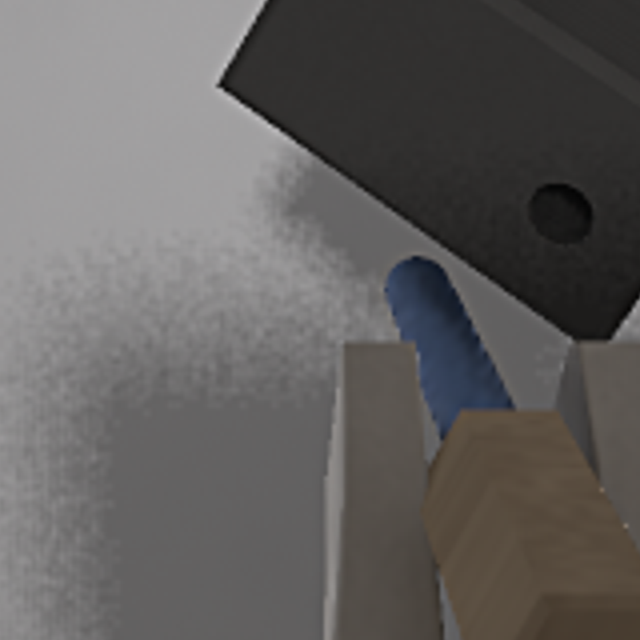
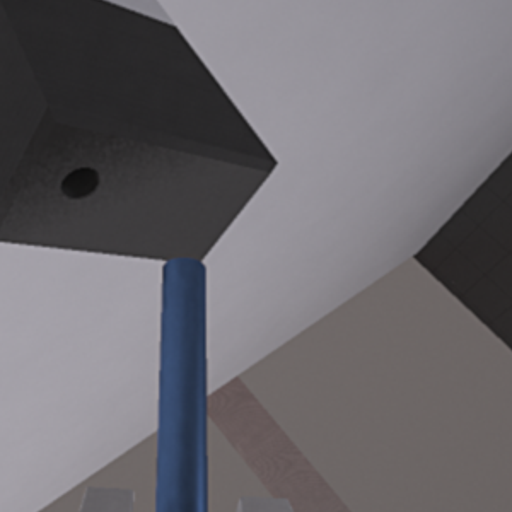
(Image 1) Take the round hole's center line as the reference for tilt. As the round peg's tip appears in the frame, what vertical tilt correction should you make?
Tip tilted up
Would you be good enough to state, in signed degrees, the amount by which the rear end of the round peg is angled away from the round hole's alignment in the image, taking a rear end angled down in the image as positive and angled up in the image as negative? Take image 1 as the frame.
-10°
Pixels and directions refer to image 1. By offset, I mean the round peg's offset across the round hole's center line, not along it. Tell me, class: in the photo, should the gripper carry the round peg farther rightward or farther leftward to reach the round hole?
It should carry it farther rightward.
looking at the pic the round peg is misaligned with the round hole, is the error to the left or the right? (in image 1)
to the left
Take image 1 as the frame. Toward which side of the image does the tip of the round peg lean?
Left
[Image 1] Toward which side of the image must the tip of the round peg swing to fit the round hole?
Right
